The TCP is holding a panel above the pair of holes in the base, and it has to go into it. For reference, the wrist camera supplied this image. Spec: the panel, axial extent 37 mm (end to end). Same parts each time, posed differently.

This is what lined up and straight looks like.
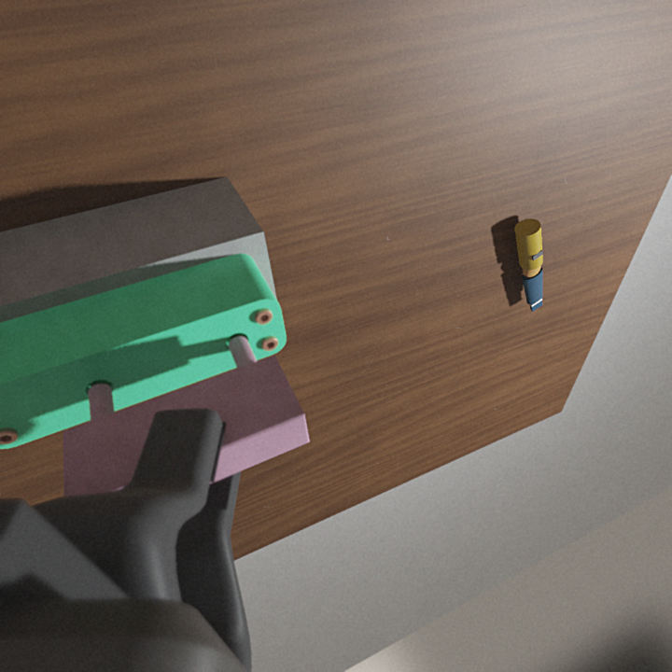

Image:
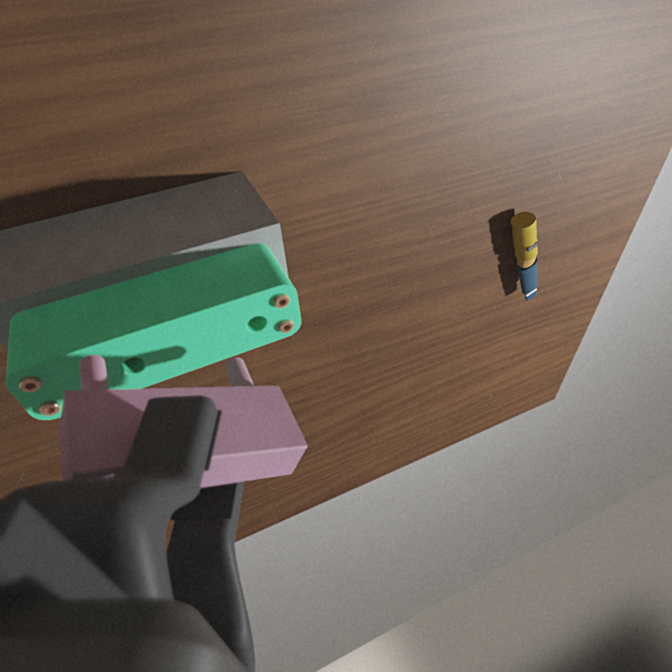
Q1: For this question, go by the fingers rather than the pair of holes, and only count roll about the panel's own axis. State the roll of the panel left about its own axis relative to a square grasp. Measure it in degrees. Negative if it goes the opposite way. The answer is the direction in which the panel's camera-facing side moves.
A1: -29

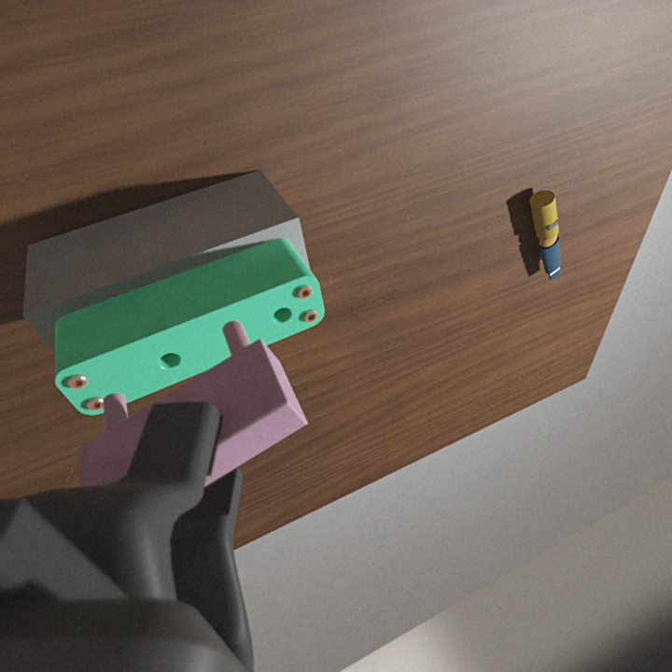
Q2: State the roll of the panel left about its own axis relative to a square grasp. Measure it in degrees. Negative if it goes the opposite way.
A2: 19

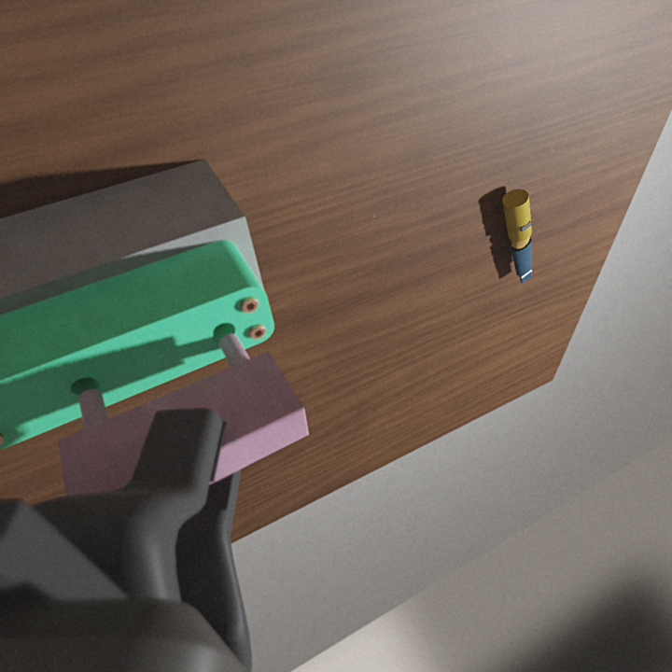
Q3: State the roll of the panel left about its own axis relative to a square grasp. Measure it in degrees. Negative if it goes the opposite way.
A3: 0

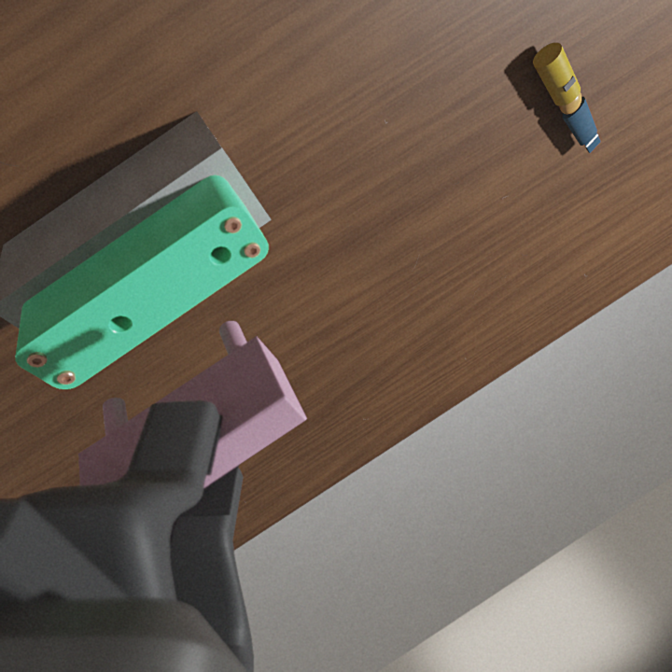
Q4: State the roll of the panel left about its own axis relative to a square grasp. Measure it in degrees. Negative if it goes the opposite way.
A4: 20

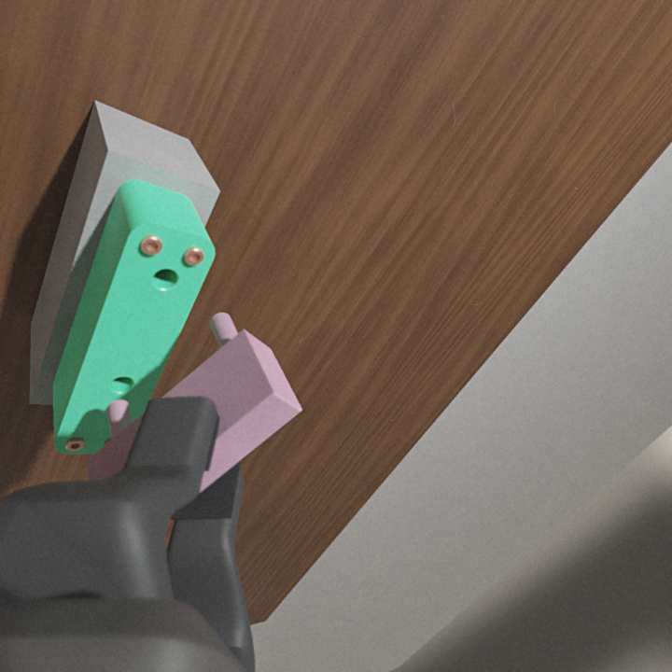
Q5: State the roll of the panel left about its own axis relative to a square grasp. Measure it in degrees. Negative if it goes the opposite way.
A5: 28

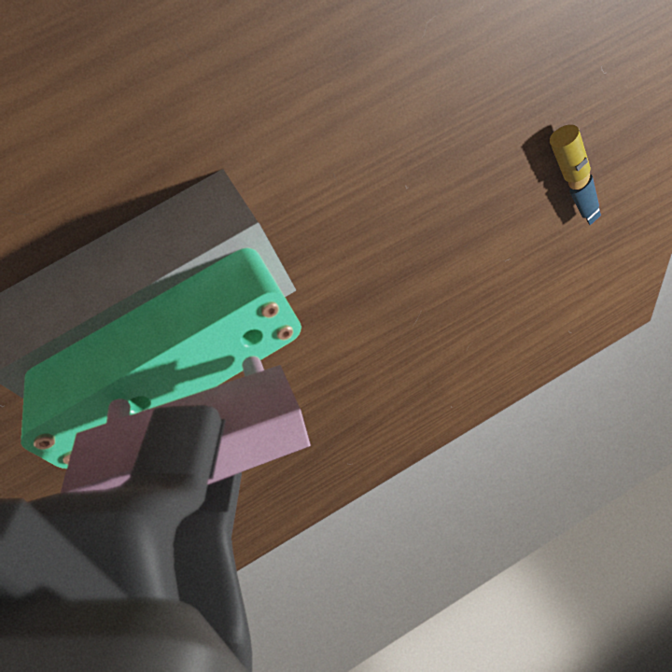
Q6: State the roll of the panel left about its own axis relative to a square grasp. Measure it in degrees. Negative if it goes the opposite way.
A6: 2
